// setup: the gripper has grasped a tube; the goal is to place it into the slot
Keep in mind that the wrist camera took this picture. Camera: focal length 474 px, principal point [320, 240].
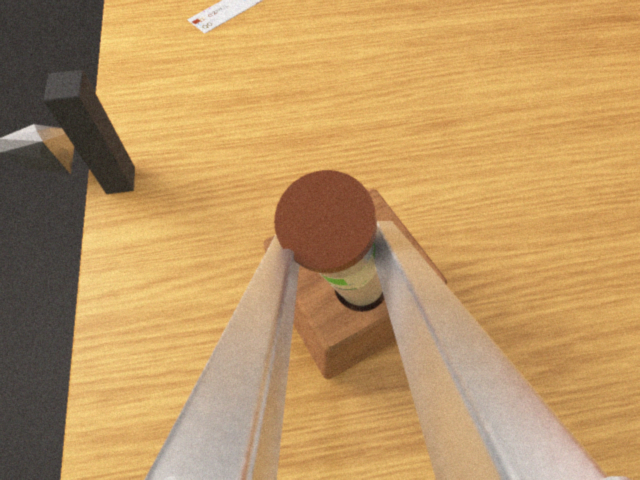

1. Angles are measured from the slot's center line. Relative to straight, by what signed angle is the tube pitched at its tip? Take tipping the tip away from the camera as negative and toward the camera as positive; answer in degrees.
-18°
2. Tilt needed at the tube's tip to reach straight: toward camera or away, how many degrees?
Toward, 18°
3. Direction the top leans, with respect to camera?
Toward the camera.
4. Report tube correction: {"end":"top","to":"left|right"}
{"end":"top","to":"right"}
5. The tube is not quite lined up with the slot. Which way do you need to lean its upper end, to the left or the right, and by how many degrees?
To the right, 6°
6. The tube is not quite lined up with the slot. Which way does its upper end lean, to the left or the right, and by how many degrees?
To the left, 6°
